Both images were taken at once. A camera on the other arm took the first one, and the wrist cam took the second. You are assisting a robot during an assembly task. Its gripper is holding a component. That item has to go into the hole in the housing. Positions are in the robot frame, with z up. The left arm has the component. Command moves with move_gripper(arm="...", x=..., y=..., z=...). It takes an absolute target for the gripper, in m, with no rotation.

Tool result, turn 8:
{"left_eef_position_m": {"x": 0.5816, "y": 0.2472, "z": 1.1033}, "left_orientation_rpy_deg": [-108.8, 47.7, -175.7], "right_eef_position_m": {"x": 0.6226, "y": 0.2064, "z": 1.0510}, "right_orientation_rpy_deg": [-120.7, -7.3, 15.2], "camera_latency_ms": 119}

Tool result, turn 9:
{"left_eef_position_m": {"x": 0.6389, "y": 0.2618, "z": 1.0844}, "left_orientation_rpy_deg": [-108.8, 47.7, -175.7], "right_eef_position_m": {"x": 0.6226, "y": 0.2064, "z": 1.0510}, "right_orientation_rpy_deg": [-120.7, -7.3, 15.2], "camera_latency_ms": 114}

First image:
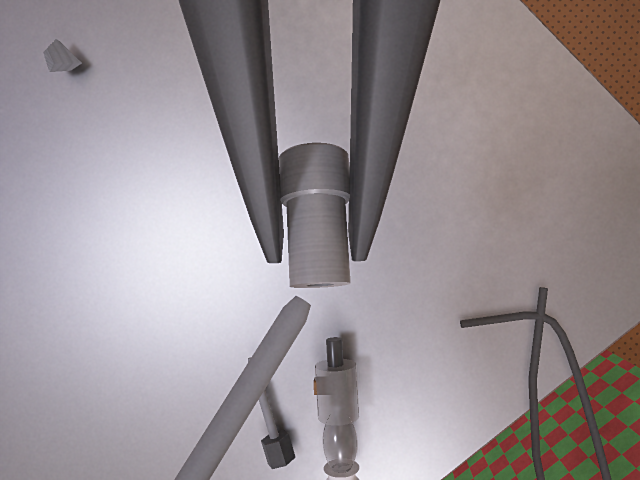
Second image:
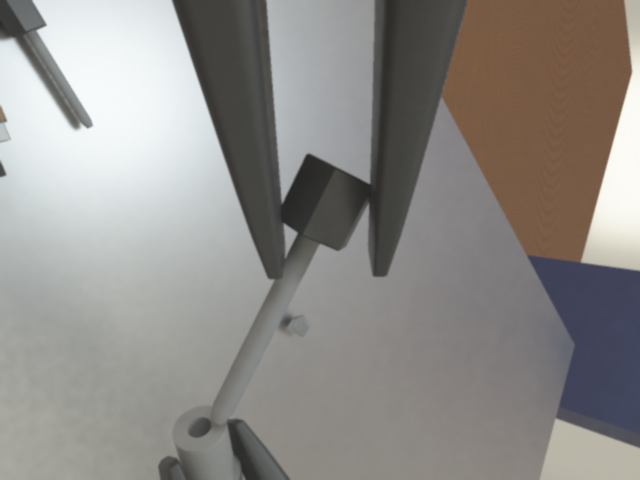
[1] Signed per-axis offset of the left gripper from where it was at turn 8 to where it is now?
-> {"x": 0.0573, "y": 0.0146, "z": -0.0189}
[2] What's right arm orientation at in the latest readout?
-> [-120.7, -7.3, 15.2]
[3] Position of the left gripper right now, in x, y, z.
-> {"x": 0.6389, "y": 0.2618, "z": 1.0844}
